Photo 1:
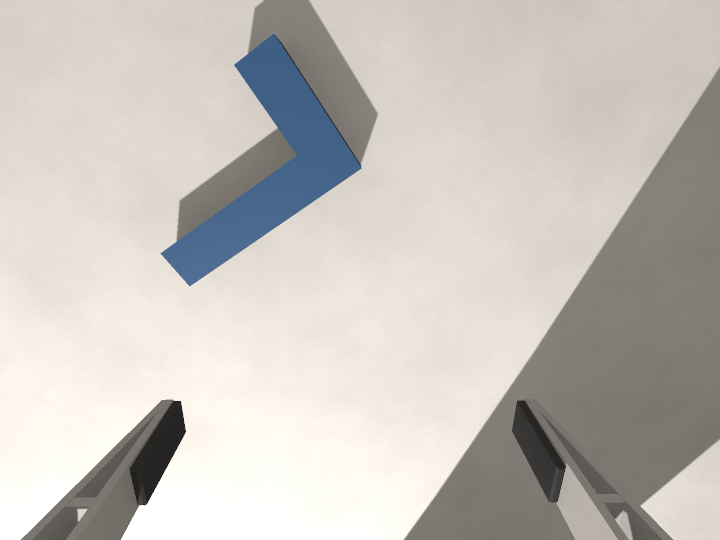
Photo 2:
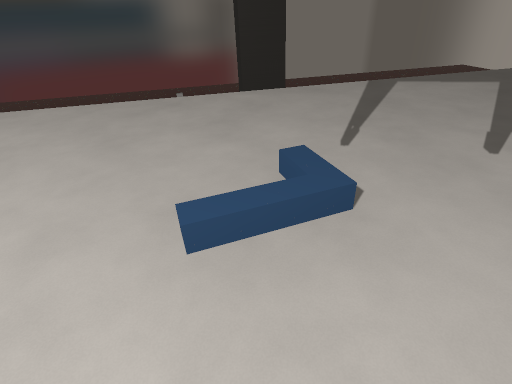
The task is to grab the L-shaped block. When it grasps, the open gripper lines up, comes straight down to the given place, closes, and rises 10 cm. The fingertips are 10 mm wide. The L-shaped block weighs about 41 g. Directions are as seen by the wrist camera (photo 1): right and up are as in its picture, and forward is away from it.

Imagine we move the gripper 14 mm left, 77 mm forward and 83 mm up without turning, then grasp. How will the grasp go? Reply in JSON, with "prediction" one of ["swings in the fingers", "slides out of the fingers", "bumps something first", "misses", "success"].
{"prediction": "success"}

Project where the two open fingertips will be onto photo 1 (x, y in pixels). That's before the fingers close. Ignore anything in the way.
(228, 163) and (415, 165)

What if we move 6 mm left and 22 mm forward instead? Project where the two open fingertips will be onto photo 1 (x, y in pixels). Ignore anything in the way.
(196, 389) and (467, 389)

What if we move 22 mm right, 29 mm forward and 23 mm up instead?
(293, 309) and (548, 310)

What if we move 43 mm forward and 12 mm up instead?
(235, 337) and (467, 337)

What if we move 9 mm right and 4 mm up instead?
(218, 401) and (547, 400)

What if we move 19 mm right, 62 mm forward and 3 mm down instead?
(299, 368) and (503, 368)

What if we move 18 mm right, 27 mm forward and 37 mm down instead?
(279, 503) and (539, 501)

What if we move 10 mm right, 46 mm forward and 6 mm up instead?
(266, 353) and (493, 353)

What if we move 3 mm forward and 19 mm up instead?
(188, 338) and (509, 339)
